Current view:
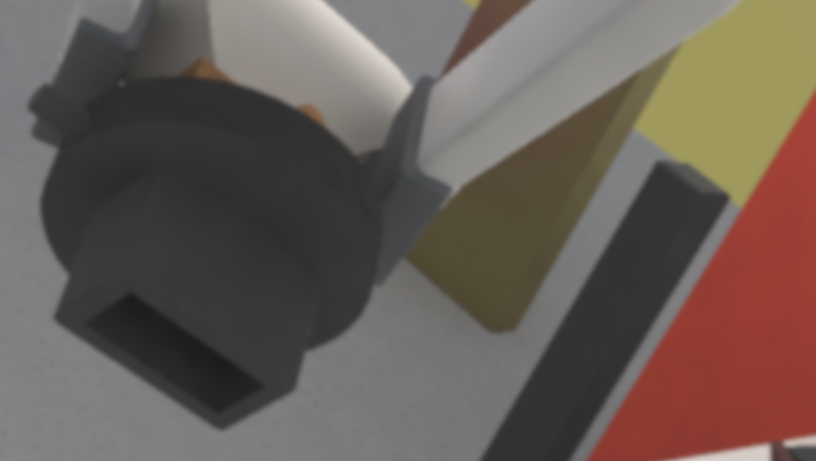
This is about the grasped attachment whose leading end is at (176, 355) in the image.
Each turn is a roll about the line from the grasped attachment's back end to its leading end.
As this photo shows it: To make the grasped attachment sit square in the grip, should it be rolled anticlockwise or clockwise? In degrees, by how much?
Anticlockwise, 19°

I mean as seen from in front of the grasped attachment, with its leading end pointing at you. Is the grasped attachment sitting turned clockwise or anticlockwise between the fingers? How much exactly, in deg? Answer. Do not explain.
Clockwise, 19°
